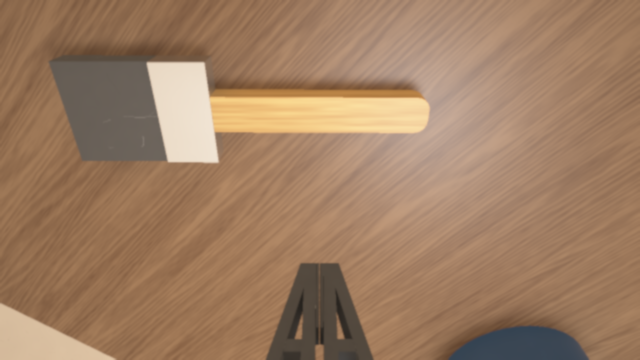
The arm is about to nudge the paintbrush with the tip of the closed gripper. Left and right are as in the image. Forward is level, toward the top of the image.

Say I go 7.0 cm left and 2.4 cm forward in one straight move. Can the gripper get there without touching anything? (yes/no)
yes
